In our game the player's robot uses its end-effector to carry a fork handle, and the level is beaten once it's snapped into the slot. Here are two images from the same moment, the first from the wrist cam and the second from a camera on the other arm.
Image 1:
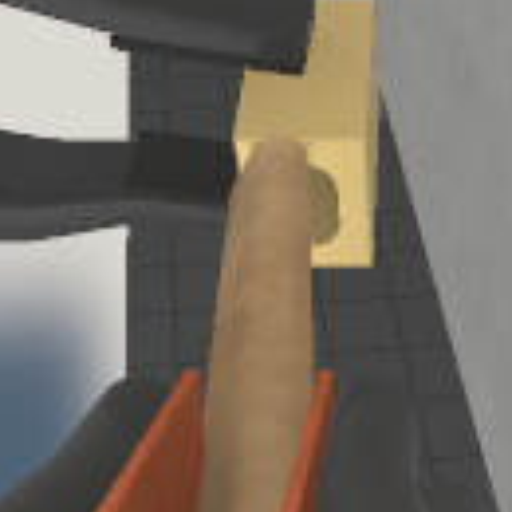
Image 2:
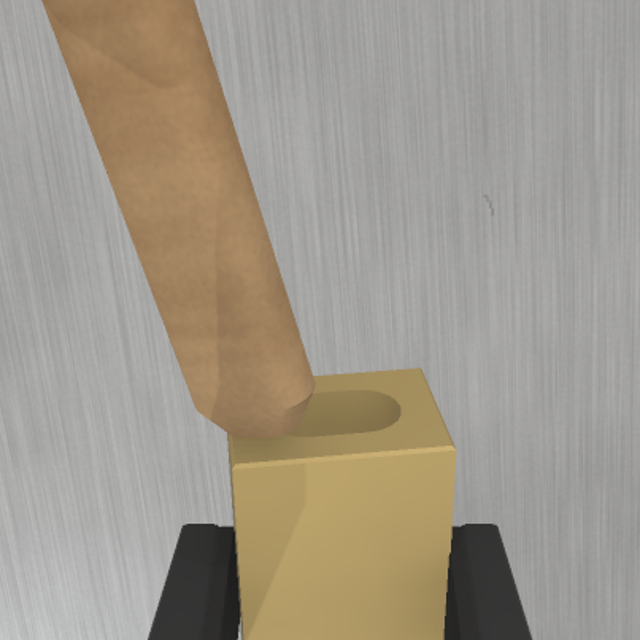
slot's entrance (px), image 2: [334, 412]
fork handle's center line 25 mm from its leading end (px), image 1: [265, 255]
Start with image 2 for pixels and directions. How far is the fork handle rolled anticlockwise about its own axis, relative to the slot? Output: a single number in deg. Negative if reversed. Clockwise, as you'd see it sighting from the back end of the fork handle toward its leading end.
-32
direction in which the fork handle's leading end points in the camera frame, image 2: [0.26, 0.86, 0.44]
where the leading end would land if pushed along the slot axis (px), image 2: [265, 438]
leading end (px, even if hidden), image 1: [270, 169]
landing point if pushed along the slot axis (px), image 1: [271, 162]
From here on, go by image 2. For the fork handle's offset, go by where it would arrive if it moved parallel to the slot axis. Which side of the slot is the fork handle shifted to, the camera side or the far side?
The camera side, 5.1 mm.
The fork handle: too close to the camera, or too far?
Too close
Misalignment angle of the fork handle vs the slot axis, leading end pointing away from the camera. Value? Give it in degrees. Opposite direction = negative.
-4
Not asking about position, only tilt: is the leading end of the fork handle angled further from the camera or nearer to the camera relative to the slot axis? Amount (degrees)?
nearer, 4 degrees
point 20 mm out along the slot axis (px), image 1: [296, 303]
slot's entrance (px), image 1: [306, 206]
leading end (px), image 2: [265, 425]
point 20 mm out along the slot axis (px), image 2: [332, 253]
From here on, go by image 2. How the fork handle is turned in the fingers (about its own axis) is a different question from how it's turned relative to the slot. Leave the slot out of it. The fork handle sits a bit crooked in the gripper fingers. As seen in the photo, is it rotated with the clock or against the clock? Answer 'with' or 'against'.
with
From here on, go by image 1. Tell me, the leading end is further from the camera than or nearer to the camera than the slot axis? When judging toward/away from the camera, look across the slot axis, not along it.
nearer
